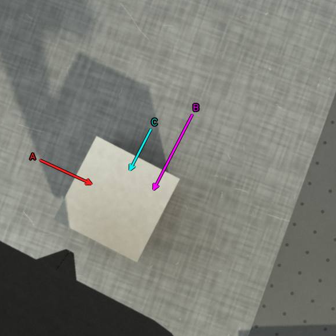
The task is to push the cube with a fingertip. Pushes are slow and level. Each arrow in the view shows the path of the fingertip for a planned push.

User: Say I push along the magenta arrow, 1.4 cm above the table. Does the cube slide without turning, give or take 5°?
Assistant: No
